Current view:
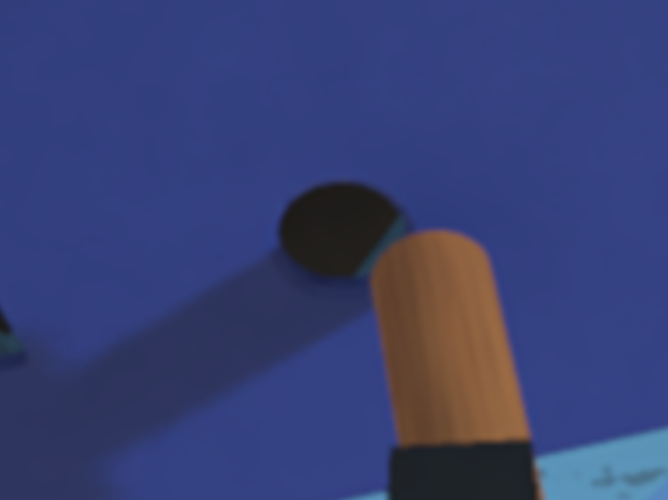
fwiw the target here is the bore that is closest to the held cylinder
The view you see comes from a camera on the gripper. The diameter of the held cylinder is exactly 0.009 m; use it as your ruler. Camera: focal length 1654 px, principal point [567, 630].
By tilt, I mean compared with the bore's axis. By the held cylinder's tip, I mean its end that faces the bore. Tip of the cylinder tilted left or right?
Left

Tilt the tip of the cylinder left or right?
Right

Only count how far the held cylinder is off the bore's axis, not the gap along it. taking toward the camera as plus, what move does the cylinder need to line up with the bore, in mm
-1 mm

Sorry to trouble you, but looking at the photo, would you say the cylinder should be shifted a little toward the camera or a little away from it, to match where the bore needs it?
away

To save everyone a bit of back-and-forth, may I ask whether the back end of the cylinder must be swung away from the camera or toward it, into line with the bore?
Toward

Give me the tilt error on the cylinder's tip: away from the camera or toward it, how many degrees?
Toward the camera, 4°

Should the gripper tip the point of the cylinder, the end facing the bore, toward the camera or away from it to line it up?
Away from it

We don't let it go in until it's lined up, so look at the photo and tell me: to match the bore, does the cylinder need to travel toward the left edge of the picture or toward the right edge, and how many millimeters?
Toward the left edge, 6 mm

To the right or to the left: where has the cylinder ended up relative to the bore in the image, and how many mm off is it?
To the right, 6 mm

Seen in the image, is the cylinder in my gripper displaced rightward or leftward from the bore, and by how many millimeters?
Rightward, 6 mm
